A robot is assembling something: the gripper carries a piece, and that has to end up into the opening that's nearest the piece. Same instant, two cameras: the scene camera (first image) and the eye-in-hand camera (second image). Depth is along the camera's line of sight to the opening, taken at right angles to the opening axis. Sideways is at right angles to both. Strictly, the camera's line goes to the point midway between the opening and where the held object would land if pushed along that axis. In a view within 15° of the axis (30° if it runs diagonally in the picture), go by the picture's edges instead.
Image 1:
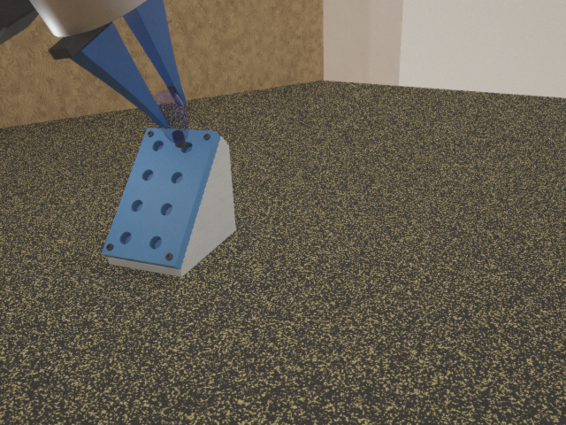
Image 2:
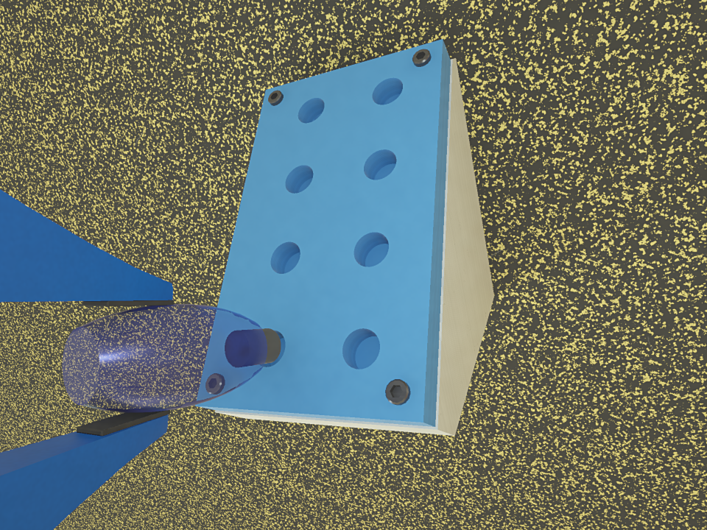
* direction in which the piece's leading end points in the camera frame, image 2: [0.58, 0.06, 0.81]
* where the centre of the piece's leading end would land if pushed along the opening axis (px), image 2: [278, 349]
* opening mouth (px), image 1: [186, 147]

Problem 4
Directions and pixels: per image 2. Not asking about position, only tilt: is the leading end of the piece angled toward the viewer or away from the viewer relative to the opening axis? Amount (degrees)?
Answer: 4° toward

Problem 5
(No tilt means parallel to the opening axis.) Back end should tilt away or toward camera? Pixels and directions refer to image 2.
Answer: toward
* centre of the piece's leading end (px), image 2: [269, 345]
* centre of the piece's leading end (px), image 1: [180, 144]

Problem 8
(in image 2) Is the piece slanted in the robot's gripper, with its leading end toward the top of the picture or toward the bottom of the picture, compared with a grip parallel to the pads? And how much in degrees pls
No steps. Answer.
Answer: 0°

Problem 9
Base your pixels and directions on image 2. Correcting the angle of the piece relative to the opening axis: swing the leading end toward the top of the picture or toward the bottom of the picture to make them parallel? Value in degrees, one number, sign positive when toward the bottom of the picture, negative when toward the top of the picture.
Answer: 20
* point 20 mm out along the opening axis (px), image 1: [172, 132]
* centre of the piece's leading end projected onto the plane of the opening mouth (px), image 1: [183, 146]
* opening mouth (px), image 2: [269, 348]
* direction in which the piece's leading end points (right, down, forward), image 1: [0.05, 0.62, 0.78]

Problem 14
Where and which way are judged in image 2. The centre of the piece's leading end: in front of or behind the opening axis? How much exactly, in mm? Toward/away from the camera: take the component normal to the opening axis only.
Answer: 2.8 mm in front
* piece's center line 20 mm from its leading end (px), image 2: [196, 353]
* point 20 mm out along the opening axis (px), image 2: [214, 325]
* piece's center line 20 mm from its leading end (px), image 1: [174, 122]

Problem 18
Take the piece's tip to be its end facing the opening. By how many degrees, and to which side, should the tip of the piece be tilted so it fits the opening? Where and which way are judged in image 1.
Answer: 20° to the right

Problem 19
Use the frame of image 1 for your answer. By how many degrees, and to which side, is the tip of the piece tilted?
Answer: 20° to the left
